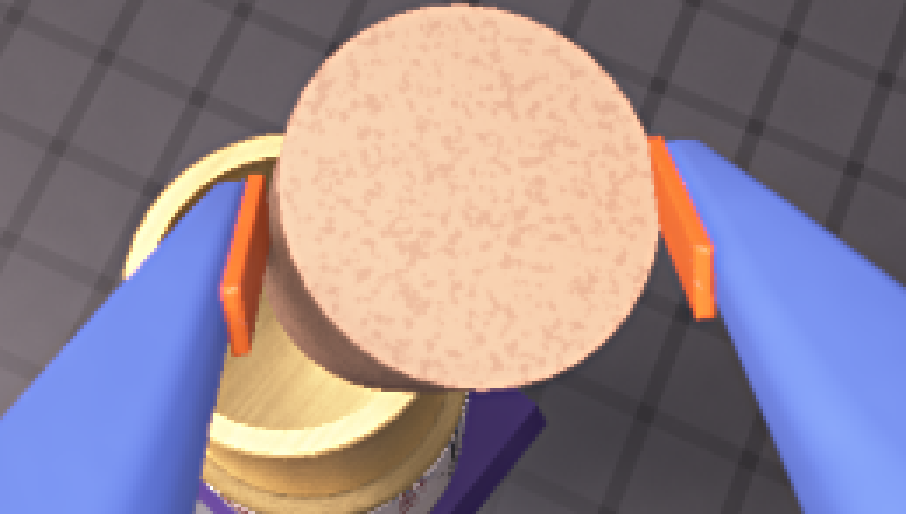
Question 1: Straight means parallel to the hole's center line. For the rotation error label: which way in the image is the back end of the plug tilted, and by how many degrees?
Right, 12°
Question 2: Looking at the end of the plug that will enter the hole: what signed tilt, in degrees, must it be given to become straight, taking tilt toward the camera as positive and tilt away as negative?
9°
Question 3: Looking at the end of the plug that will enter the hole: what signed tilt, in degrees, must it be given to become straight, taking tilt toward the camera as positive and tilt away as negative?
9°
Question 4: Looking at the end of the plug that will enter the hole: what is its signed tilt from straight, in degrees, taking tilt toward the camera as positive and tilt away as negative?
-9°
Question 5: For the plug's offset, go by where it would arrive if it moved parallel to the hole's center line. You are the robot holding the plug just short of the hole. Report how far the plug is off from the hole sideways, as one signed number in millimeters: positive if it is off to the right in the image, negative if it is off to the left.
+13 mm
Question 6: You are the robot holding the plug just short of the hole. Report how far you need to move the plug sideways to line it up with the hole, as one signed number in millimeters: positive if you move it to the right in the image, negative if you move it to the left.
-13 mm
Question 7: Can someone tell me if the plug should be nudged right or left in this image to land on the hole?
It should be nudged left.
